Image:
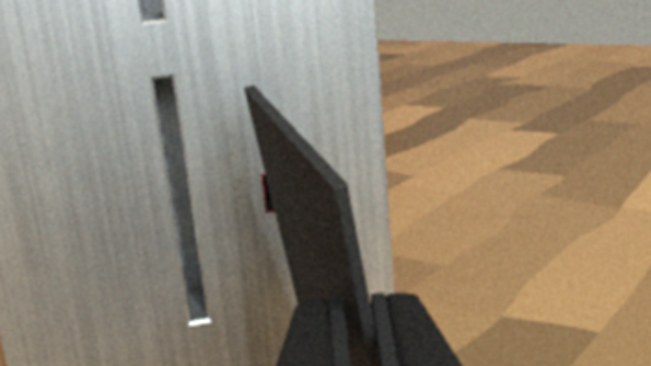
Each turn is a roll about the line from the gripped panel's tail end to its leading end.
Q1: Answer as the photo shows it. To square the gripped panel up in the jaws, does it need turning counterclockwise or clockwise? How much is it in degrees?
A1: Clockwise, 7.6 degrees

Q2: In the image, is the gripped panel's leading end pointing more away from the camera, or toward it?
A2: Away

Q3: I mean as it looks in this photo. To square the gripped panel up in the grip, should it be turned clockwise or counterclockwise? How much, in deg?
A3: Clockwise, 7.6 degrees
